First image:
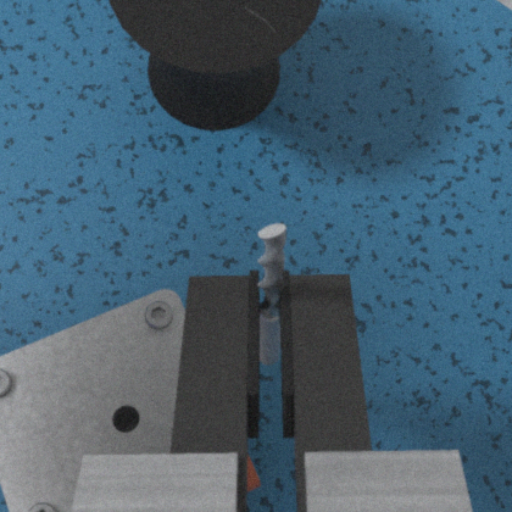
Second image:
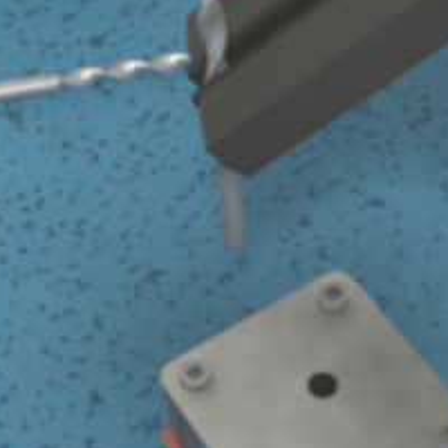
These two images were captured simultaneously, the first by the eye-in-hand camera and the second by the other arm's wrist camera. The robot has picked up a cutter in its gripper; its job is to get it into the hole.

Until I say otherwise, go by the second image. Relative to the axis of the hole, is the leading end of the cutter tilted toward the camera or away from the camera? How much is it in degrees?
toward, 1°

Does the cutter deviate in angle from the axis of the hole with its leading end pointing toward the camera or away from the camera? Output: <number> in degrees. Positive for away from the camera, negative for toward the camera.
-1

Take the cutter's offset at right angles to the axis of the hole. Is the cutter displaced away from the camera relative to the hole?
Yes

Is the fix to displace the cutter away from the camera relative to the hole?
No
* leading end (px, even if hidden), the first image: (268, 355)
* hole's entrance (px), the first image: (126, 418)
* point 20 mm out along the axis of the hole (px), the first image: (111, 392)
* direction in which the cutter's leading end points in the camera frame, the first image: [-0.02, 0.44, 0.90]
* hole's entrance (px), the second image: (322, 385)
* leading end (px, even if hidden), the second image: (235, 240)
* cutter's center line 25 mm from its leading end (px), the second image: (223, 136)
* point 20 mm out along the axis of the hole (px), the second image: (320, 316)
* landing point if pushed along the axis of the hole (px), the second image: (238, 264)
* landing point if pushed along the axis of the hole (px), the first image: (268, 365)

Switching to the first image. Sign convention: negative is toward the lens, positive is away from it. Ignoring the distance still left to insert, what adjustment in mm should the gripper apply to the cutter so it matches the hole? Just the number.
-3

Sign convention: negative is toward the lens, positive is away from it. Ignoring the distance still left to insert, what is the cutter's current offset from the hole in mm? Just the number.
3
